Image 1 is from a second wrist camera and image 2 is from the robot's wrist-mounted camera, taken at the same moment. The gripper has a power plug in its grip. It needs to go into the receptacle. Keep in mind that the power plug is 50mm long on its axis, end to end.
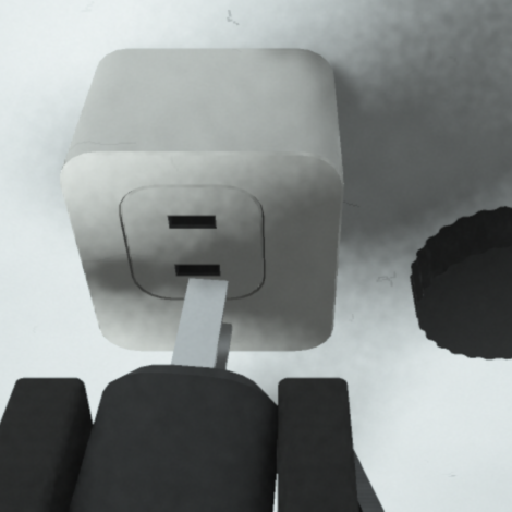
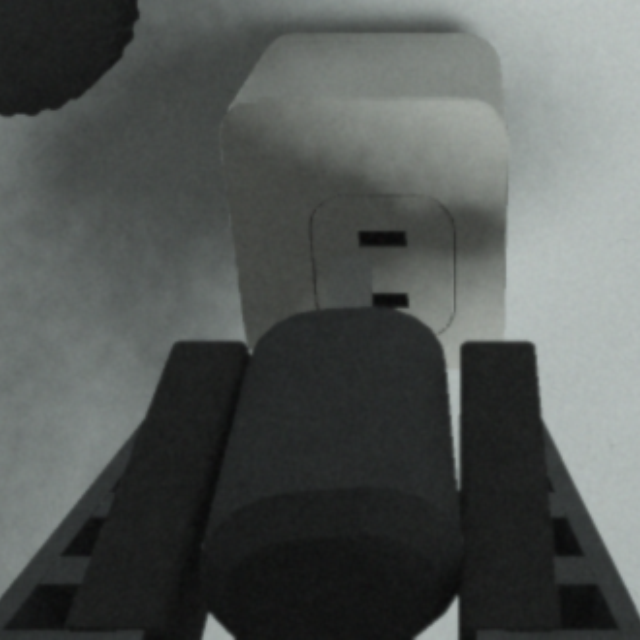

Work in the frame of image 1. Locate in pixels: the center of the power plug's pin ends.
(212, 302)

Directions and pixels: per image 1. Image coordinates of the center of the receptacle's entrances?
(195, 246)

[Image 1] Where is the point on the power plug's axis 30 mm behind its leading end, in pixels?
(177, 491)

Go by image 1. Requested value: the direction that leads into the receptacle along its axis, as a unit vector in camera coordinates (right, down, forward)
[0.00, -0.63, 0.77]

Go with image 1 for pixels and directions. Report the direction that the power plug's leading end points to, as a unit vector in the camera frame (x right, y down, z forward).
[0.09, -0.67, 0.73]

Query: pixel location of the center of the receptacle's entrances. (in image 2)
(383, 270)

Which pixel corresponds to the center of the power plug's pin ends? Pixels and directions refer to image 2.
(355, 293)

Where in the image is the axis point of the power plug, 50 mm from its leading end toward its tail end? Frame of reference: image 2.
(331, 600)

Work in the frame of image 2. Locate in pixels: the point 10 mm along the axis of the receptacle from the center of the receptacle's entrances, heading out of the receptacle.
(378, 310)

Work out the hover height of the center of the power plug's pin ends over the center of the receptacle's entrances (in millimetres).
9.6 mm

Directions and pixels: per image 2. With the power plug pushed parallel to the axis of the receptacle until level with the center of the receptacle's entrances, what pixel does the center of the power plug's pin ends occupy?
(362, 256)

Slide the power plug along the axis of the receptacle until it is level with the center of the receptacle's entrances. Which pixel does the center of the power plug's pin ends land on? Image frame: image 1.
(216, 257)

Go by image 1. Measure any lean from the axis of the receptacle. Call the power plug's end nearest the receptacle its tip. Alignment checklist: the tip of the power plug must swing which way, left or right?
left

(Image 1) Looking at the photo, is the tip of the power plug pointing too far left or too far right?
It's pointing too far right.

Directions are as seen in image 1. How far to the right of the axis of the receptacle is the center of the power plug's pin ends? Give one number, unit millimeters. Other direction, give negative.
3.9

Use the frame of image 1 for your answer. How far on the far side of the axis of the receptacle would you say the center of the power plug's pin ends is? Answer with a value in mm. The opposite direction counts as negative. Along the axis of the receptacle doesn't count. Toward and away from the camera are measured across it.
2.5

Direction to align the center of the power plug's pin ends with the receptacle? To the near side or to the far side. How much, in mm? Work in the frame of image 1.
Near side, 2.5 mm

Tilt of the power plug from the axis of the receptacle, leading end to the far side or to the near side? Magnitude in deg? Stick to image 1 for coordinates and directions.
Near side, 4 degrees
